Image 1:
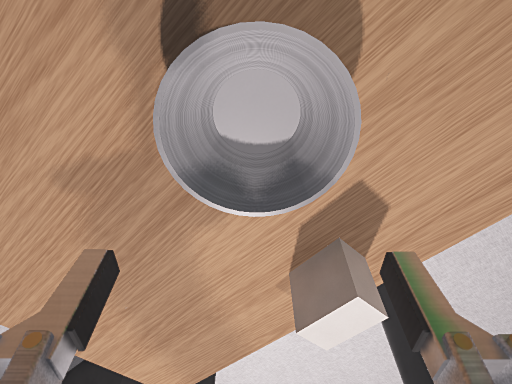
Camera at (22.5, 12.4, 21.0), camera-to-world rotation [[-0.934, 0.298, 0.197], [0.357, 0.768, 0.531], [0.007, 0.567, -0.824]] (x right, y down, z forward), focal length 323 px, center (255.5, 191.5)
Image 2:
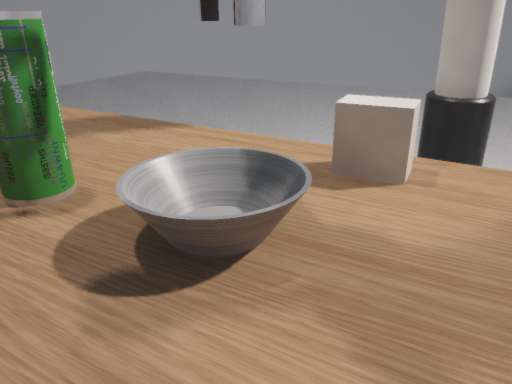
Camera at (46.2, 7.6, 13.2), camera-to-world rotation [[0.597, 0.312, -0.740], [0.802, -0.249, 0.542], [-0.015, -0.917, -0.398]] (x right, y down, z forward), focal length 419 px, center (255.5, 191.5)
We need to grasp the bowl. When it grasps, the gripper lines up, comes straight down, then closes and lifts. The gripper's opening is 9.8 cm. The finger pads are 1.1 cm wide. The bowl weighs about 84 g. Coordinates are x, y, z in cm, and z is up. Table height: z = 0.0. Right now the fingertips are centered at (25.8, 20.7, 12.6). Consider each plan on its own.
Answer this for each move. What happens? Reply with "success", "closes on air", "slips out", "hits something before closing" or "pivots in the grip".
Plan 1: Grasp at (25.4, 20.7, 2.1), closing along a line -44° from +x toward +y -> hits something before closing
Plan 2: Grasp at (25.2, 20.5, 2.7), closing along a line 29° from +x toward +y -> hits something before closing
